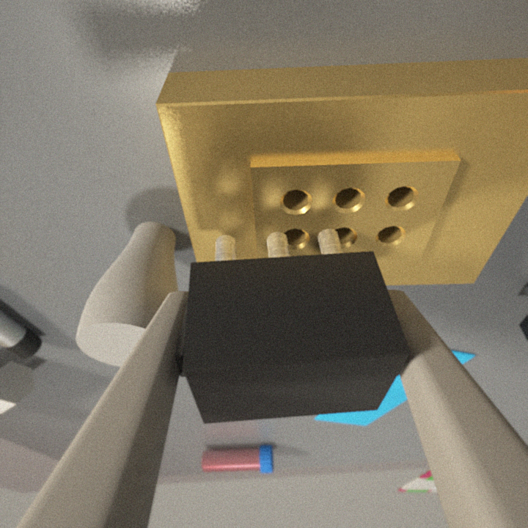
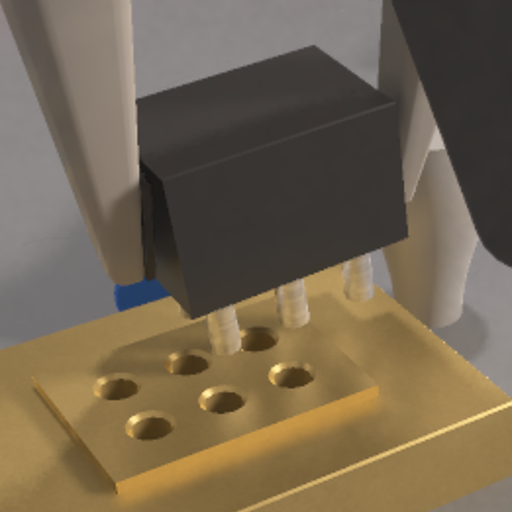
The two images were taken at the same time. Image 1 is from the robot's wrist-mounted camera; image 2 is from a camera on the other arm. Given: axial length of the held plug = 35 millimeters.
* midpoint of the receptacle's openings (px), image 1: (345, 220)
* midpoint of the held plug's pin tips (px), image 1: (276, 256)
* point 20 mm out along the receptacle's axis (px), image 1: (359, 286)
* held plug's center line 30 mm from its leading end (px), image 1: (291, 370)
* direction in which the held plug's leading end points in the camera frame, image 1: [-0.07, -0.74, 0.67]
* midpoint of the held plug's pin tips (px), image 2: (277, 302)
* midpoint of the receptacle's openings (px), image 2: (205, 380)
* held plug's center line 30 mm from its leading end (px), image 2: (248, 134)
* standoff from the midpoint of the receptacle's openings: 5 mm
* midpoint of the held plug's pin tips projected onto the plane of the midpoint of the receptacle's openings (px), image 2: (279, 327)
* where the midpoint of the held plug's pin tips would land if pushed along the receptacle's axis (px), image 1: (276, 242)
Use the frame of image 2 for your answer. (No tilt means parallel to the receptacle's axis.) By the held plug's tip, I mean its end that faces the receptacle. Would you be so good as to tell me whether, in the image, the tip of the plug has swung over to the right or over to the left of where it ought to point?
It has swung 4° over to the right.
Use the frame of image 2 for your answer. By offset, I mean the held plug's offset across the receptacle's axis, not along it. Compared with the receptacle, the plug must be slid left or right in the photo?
Left
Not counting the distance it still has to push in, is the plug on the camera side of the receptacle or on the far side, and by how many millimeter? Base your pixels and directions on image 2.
On the far side, 13 mm.
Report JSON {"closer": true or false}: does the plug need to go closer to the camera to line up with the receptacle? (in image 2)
{"closer": true}
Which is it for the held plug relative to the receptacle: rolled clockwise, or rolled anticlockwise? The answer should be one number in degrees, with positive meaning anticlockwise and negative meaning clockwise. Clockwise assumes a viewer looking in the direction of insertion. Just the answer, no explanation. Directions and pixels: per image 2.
-1
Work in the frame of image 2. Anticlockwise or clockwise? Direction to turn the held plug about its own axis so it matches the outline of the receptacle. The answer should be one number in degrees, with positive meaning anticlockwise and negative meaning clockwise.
1
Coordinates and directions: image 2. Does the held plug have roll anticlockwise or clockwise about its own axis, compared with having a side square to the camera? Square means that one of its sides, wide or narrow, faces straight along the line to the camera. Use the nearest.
anticlockwise
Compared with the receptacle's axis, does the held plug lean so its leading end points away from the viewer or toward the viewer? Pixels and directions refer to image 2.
away
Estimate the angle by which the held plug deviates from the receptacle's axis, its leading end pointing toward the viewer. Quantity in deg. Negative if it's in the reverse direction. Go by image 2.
-2
